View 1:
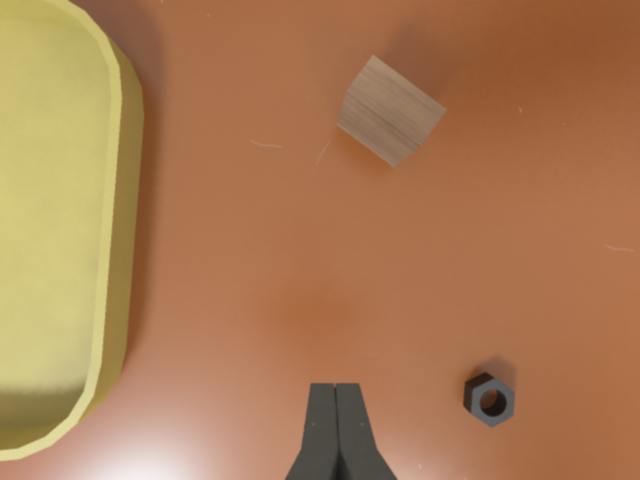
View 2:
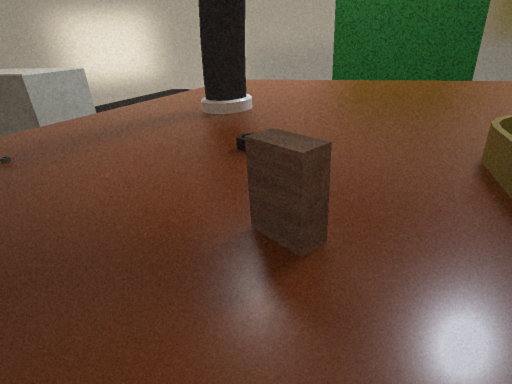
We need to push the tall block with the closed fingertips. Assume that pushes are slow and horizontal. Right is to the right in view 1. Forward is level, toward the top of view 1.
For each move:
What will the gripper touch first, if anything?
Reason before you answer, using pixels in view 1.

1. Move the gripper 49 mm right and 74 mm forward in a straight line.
Path of the gripper's tip: (332, 415) to (528, 113)
Height above the table: 164 mm to 164 mm
Nothing is in the way.
Answer: Nothing
